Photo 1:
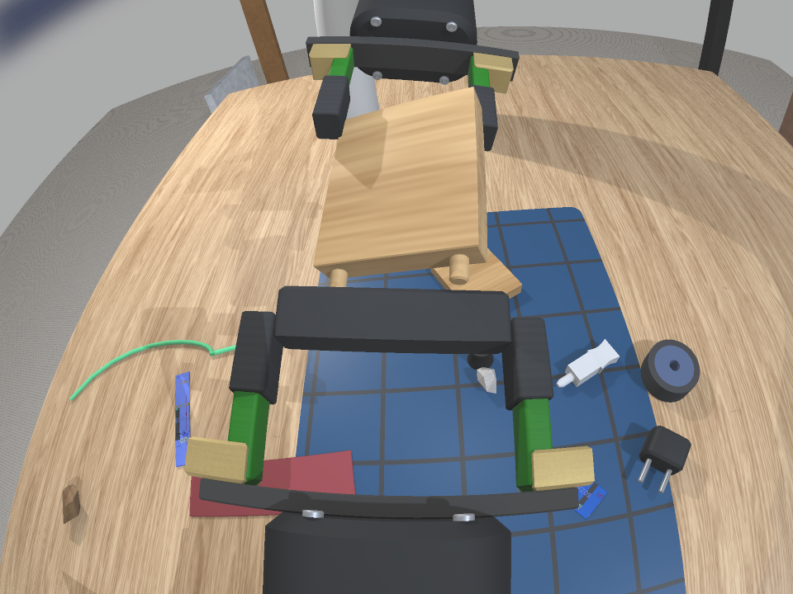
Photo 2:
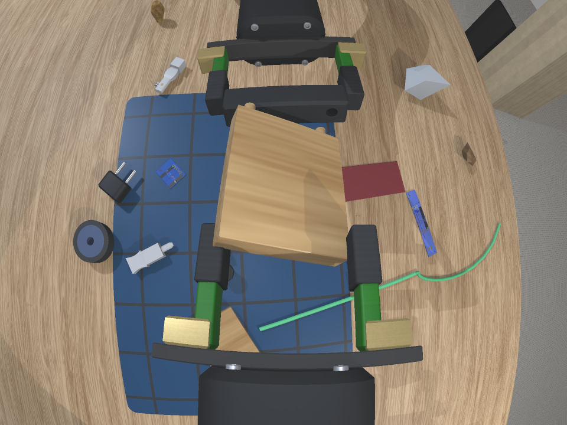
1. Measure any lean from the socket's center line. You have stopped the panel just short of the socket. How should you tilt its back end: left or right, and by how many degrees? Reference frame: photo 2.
Right, 3°

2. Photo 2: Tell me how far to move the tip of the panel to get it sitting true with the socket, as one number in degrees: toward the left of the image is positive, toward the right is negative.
3°

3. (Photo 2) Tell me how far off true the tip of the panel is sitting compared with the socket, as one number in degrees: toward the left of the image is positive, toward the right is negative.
-3°

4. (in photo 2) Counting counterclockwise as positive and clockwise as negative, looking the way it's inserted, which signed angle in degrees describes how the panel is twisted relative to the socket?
-25°

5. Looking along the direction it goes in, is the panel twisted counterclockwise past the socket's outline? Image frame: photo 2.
No.

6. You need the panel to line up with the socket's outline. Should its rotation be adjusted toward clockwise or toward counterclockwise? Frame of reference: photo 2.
It should be adjusted toward counterclockwise.

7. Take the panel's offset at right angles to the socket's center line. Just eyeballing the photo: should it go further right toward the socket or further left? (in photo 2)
It should go further right.

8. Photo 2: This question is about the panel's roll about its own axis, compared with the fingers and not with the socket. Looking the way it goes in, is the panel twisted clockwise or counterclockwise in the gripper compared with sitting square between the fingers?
It's twisted clockwise in the gripper.

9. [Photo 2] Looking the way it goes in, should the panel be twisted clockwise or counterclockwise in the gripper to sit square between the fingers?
It should be twisted counterclockwise in the gripper.

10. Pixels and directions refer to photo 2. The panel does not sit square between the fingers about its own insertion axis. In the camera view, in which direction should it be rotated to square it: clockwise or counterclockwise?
Counterclockwise
